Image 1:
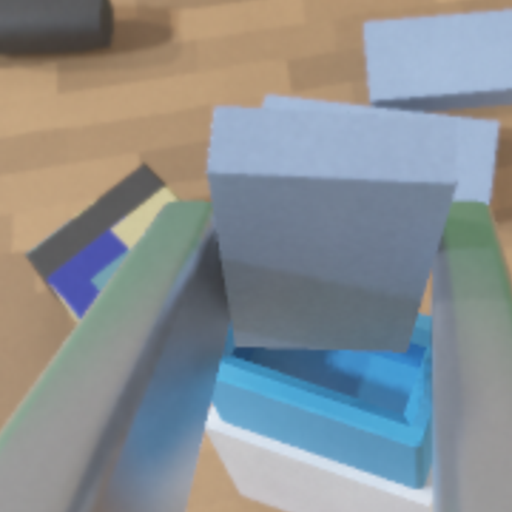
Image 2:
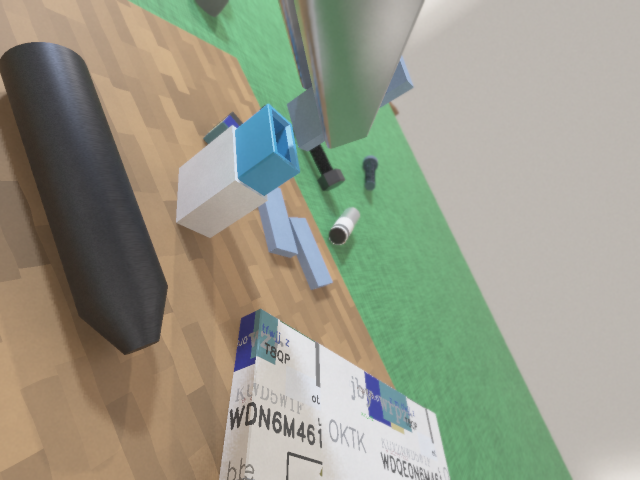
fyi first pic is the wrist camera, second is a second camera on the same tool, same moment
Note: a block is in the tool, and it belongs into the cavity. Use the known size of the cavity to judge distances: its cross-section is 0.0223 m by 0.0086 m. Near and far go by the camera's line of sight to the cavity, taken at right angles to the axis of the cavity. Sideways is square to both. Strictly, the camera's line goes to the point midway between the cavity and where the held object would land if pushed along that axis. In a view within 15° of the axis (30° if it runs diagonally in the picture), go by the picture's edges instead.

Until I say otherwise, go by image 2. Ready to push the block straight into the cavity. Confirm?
No. Swing the block's tail end 2.4° toward the top of the picture and 6.8° away from the viewer, pivoting on its tip. Roll it 18.6° clockwise, as seen from its tail end. Then guide it straight in.

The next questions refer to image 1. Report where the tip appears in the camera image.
(323, 324)

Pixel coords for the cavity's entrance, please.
(328, 347)

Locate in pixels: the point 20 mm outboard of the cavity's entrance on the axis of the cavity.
(314, 278)

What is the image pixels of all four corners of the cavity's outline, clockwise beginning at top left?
(258, 288), (426, 342), (403, 410), (229, 351)

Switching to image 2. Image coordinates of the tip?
(297, 127)

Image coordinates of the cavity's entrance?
(284, 137)

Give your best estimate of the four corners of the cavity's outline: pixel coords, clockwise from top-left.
(274, 113), (287, 125), (294, 162), (279, 151)

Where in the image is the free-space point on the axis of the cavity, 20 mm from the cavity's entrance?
(323, 108)

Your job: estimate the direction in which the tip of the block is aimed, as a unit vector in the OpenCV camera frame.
[-0.78, 0.34, 0.52]

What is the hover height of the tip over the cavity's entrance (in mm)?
6.7 mm

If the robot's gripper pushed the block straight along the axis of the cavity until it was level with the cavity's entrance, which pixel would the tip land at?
(284, 137)

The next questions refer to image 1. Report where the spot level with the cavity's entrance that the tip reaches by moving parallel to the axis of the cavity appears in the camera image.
(327, 345)

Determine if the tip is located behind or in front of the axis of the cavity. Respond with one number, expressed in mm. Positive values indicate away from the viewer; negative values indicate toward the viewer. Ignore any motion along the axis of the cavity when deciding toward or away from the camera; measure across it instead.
0.2
